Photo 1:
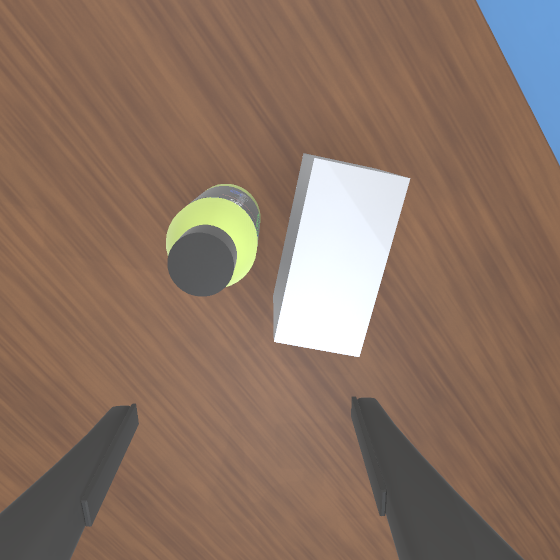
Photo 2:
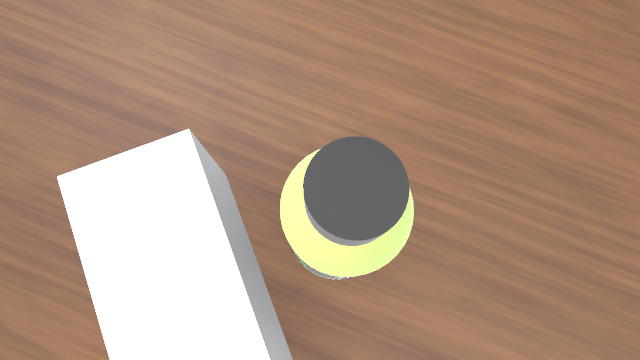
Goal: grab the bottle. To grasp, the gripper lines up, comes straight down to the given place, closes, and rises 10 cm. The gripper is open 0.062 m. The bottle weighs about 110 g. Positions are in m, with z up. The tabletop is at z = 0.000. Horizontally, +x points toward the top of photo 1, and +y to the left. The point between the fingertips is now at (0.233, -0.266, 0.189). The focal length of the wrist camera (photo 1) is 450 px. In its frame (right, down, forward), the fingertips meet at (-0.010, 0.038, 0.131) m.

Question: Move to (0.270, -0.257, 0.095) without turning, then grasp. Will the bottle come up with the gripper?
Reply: No
